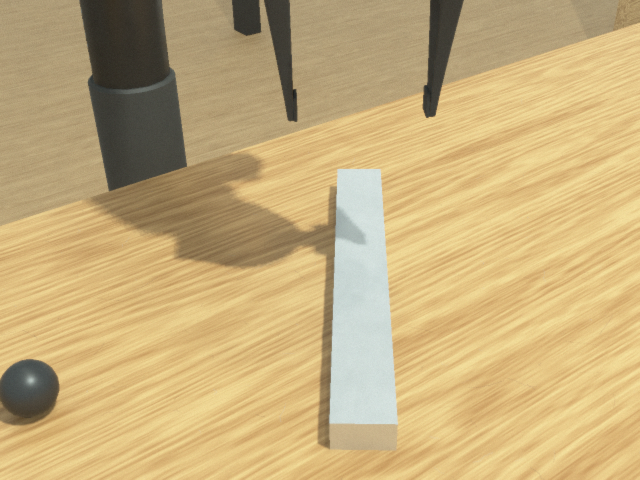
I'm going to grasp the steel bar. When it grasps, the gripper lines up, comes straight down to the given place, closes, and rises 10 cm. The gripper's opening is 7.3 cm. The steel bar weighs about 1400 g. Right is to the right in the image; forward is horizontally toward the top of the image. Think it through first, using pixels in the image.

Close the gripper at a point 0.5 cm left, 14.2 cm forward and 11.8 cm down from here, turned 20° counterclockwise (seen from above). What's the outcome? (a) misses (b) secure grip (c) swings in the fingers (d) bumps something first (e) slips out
Open fingertips: (303, 186) and (386, 169)
Their height above the table: 0.9 cm
Way in: clear.
The fingers overlap it by 1.0 cm from their tips.
They meet a corner or a slope.
That's too steep for friction to hold.
Answer: e
